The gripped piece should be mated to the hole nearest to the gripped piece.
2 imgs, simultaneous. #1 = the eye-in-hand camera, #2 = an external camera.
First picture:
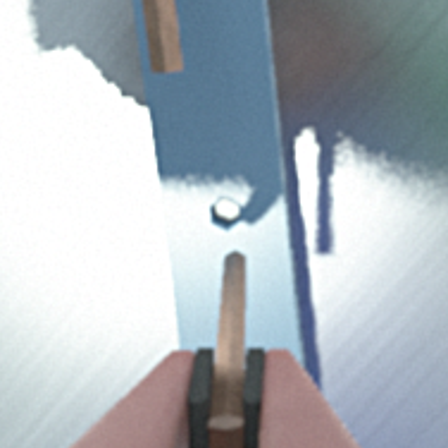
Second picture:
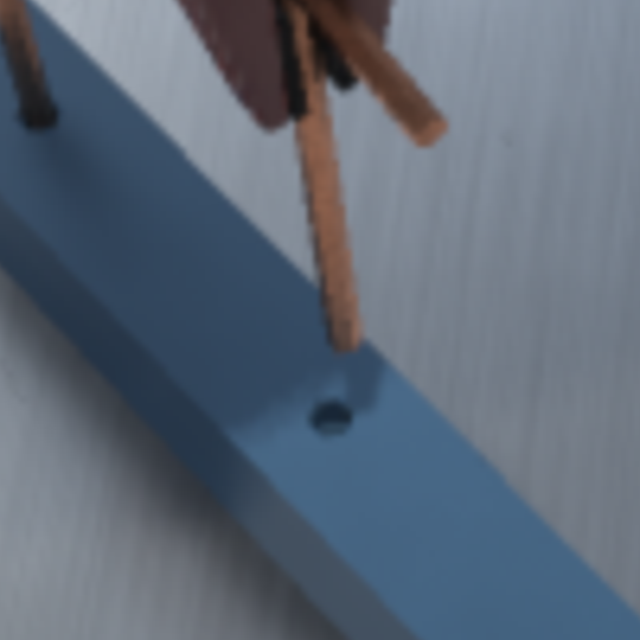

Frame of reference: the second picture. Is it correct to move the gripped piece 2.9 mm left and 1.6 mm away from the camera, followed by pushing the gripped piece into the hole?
No. Turn the gripped piece 5.3° counterclockwise, as seen from its rear end. Then make that move, and slide it straight in.
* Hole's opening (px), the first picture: (225, 214)
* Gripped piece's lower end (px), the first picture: (235, 261)
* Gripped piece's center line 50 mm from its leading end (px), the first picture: (229, 384)
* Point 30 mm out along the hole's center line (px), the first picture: (215, 267)
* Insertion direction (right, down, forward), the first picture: [0.00, -0.34, 0.94]
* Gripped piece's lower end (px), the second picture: (345, 341)
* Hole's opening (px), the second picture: (331, 417)
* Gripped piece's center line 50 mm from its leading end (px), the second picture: (303, 61)
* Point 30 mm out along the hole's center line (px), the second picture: (301, 269)
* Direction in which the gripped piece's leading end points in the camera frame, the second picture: [0.04, 0.53, 0.84]
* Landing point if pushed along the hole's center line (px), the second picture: (361, 425)
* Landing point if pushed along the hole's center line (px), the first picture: (239, 231)
